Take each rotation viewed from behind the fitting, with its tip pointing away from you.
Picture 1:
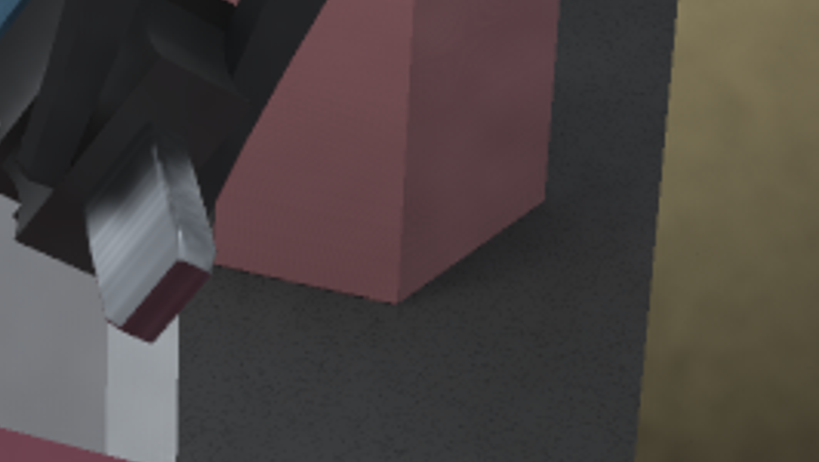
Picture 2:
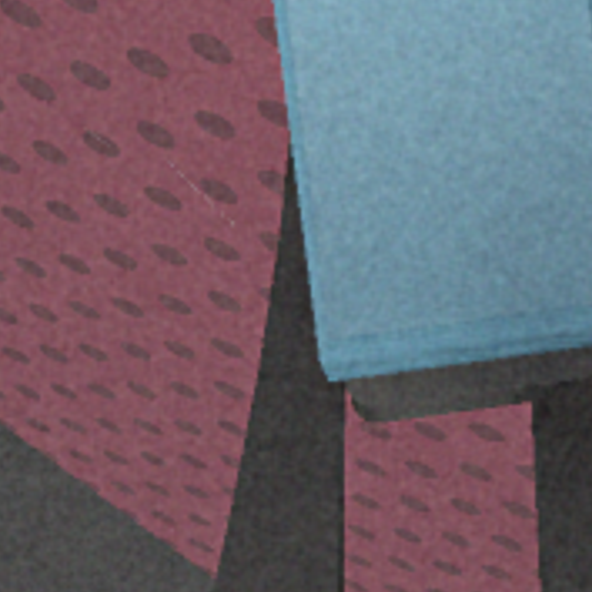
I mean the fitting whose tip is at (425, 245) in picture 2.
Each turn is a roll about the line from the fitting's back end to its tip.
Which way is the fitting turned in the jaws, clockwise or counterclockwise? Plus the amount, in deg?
counterclockwise, 7°
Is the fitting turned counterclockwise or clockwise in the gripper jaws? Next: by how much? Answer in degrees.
counterclockwise, 7°
